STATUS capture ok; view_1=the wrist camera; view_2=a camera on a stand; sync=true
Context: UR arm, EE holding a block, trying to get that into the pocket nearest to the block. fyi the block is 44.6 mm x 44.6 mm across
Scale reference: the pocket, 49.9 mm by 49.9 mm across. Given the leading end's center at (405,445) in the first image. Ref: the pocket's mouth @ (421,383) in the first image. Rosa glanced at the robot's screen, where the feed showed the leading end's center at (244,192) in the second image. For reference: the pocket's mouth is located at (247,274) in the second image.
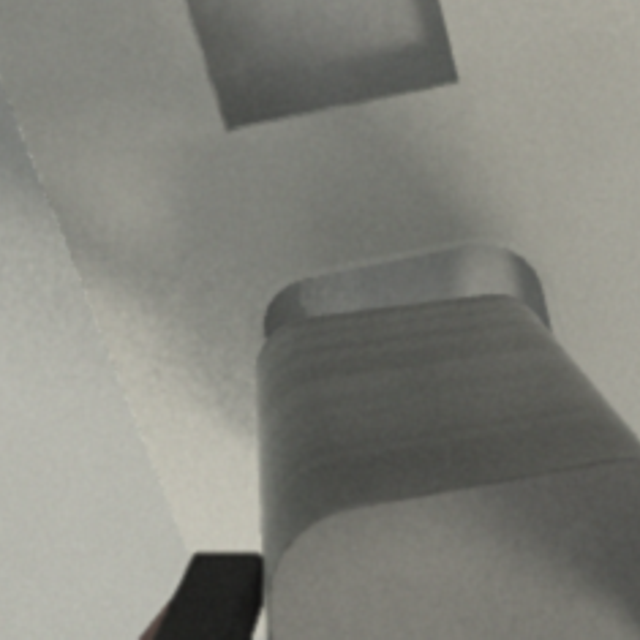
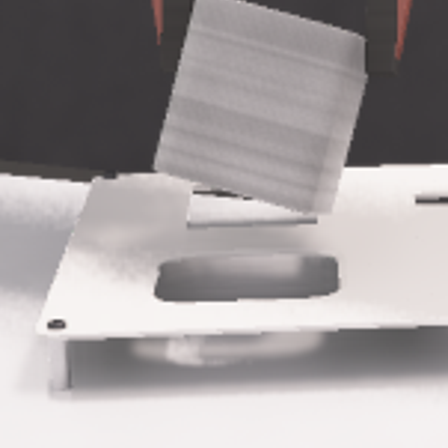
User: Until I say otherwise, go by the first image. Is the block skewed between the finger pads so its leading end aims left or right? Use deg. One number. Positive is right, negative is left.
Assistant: -14.3
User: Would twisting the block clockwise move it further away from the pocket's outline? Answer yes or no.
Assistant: Yes
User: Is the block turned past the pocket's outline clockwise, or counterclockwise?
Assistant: clockwise
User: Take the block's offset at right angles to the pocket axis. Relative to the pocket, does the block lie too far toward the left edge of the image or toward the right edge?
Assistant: It lies too far toward the left edge.
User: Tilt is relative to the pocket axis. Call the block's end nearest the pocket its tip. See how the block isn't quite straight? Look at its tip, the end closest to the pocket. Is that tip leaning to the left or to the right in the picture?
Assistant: Left
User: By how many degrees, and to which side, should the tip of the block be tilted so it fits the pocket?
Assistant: 13.2° to the right
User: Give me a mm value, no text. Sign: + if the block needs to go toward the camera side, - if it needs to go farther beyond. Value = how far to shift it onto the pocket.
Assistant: -6.1
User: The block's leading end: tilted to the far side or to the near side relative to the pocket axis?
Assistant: far side
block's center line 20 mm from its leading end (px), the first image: (433,523)
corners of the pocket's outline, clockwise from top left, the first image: (247,292), (530,236), (584,468), (323,516)
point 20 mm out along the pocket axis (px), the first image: (415,471)
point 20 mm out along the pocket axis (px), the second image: (244,202)
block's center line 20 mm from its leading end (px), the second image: (262,121)
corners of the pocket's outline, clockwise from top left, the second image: (161,254), (336,248), (340,295), (150,302)
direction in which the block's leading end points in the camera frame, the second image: [-0.27, 0.96, 0.10]
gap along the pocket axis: 21.2 mm
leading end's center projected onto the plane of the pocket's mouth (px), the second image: (248,268)
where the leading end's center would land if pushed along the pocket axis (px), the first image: (412,354)
